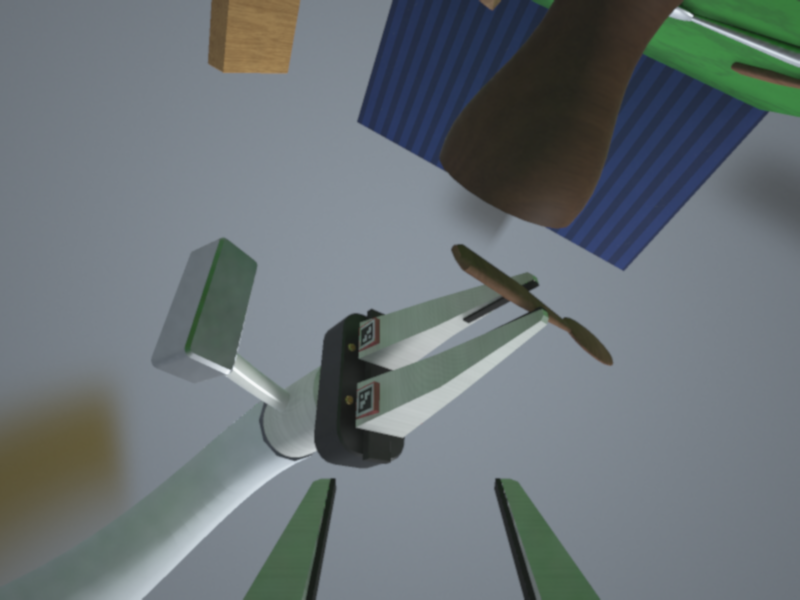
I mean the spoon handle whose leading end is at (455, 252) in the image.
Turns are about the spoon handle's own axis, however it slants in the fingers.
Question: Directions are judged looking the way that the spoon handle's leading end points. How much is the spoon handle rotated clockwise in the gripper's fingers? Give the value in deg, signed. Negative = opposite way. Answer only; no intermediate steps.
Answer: 15
